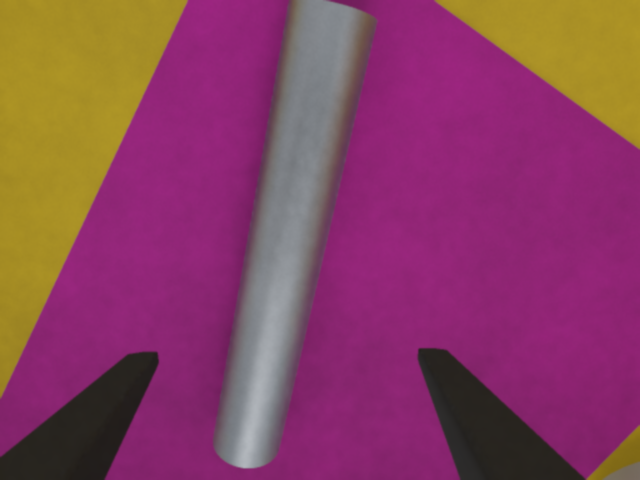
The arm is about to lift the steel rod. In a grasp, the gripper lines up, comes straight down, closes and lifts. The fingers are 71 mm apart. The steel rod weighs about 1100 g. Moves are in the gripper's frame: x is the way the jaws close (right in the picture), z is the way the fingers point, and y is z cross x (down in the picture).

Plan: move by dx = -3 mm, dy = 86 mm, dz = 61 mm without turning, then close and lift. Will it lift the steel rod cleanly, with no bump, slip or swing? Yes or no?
No
